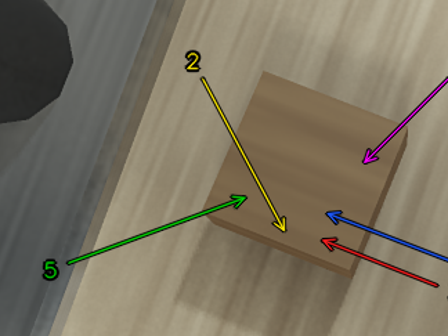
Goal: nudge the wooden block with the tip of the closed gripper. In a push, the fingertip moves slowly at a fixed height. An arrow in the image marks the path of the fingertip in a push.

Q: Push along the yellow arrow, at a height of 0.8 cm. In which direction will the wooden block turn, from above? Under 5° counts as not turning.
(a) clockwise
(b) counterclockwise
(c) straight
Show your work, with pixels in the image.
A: The push goes from (202, 78) to (284, 230).
In the image, it goes mostly down.
The center of mass is at (308, 176).
The push's line passes left of the center of mass.
Pushing down, left of the center of mass, turns it counterclockwise.
Answer: b
